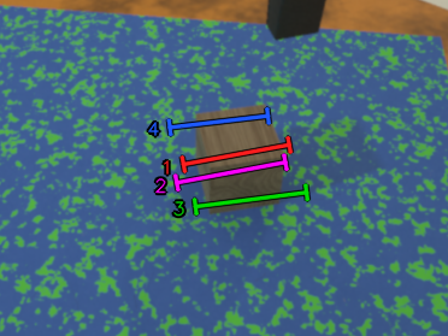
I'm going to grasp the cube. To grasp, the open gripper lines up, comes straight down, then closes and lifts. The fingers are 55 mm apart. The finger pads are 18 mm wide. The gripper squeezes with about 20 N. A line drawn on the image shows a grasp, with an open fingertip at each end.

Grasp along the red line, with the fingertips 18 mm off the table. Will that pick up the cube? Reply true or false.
true
